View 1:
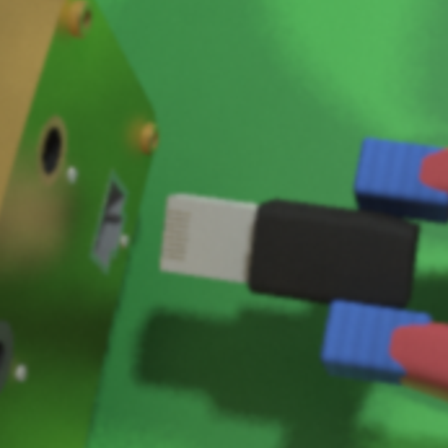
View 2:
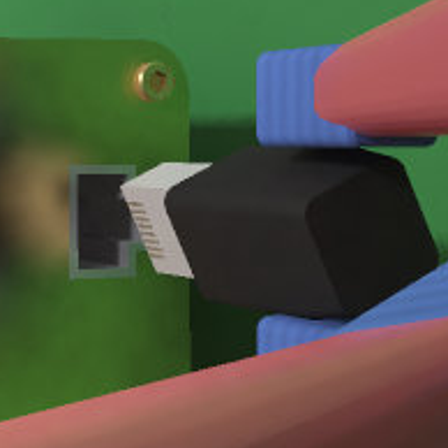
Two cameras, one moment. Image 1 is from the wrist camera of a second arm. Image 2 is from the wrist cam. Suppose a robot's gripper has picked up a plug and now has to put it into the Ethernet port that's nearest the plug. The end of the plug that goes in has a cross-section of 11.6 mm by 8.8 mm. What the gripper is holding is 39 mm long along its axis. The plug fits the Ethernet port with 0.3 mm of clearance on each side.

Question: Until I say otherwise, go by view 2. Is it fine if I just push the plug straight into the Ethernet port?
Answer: No. Twist the plug 25° clockwise, as seen from its back end. Move the plug 1 mm toward the bottom of the picture and 2 mm to the near side. Then guide it straight in.
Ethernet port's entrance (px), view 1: (109,223)
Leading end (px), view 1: (169,231)
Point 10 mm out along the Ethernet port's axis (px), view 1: (168,232)
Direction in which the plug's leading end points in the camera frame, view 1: [-0.99, -0.14, 0.06]
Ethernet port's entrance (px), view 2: (102,221)
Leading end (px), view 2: (159,217)
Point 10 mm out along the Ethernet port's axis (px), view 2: (142,225)
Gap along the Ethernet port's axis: 9 mm
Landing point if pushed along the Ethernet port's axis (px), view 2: (121,213)
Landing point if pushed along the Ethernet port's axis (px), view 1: (115,223)
